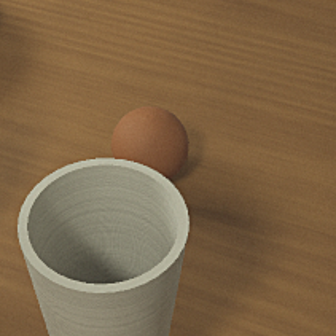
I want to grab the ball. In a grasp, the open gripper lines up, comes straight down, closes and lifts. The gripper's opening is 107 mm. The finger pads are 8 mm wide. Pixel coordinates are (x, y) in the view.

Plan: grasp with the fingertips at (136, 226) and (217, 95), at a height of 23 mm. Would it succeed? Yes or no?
No
